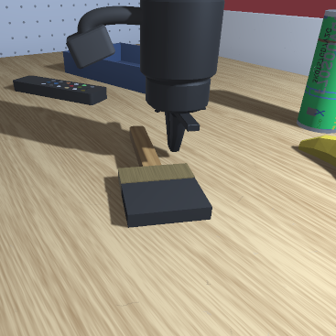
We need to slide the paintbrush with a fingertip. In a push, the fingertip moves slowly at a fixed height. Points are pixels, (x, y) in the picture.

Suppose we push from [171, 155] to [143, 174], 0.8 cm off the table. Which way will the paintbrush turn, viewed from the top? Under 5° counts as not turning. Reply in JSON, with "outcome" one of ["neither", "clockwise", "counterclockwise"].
{"outcome": "counterclockwise"}
